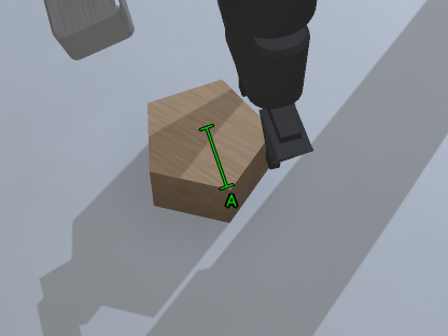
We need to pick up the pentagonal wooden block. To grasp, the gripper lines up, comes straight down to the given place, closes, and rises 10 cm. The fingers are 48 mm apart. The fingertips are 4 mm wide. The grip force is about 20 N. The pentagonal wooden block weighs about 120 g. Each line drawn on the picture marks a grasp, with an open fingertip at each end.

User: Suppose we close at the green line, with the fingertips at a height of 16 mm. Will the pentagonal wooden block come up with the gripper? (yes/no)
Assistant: no
